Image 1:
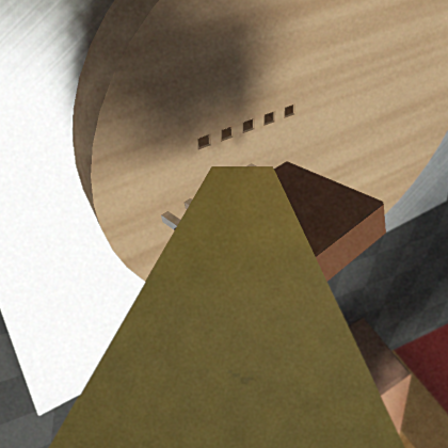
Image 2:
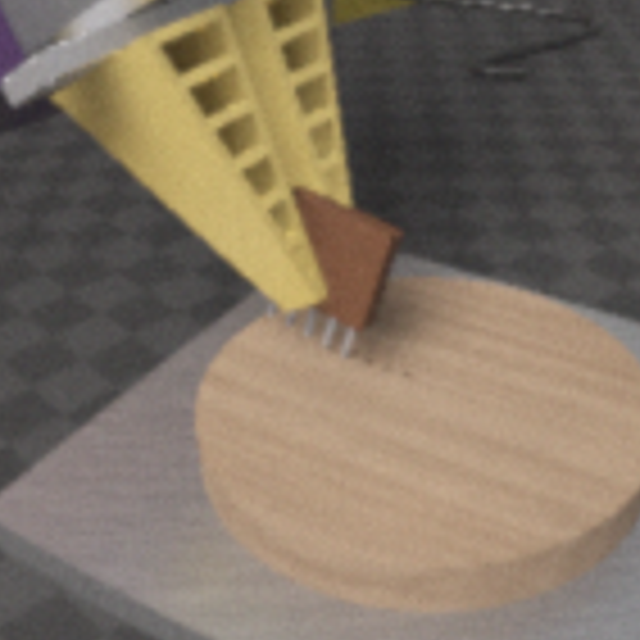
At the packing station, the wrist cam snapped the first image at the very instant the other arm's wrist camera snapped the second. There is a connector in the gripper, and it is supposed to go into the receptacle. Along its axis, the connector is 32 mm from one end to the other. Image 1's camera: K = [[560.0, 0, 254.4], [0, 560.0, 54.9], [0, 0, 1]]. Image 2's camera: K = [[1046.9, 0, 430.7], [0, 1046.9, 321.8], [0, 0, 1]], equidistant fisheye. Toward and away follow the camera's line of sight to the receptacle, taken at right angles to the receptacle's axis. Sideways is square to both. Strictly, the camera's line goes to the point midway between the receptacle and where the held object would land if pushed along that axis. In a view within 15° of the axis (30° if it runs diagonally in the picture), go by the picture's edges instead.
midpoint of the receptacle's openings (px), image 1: [248, 125]
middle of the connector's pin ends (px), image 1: [209, 191]
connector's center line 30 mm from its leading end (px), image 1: [325, 255]
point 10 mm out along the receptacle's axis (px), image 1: [274, 153]
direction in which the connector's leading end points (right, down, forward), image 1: [-0.65, -0.15, 0.74]
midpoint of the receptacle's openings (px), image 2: [370, 360]
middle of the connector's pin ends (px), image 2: [307, 335]
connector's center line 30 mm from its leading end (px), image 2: [344, 216]
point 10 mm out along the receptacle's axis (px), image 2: [370, 324]
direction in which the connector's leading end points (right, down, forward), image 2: [-0.31, 0.86, 0.41]
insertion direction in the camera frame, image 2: [-0.03, 0.84, 0.55]
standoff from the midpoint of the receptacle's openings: 6.5 mm
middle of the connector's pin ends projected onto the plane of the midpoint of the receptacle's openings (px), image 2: [308, 358]
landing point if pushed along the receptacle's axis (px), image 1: [194, 171]

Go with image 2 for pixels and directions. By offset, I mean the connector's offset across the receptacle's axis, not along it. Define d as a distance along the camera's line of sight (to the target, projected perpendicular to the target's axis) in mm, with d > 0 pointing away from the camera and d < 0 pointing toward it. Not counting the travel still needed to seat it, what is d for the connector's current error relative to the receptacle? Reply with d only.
1.5

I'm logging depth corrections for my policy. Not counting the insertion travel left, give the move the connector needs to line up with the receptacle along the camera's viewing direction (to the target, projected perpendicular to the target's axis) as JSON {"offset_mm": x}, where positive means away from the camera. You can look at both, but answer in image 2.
{"offset_mm": -1.5}

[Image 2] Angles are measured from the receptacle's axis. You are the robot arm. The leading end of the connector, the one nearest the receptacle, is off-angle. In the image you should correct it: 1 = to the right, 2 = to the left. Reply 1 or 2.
1

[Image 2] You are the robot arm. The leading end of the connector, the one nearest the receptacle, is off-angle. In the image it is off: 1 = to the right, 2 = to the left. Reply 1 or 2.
2

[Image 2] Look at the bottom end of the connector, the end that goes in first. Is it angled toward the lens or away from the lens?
toward

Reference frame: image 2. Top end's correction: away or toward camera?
toward
